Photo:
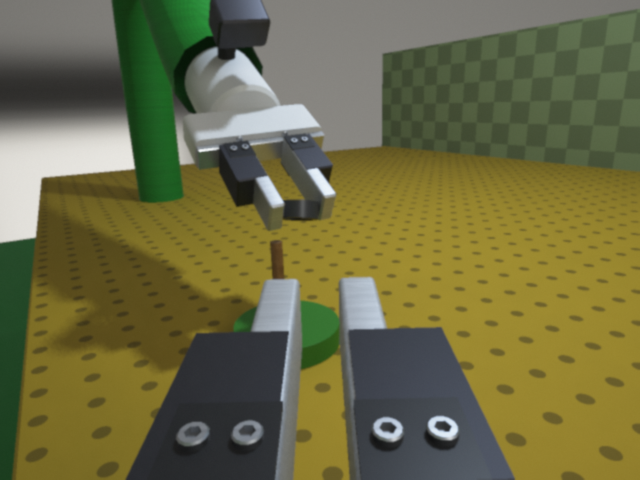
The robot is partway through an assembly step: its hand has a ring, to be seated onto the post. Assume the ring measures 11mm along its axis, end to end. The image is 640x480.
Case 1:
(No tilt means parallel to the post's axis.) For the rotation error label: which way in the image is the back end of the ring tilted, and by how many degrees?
Right, 4°

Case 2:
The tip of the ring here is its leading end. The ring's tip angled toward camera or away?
toward

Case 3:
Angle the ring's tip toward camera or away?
away

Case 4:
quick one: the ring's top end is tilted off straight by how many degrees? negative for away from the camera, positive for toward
-19°

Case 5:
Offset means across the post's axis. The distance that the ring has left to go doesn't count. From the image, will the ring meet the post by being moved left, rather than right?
Yes
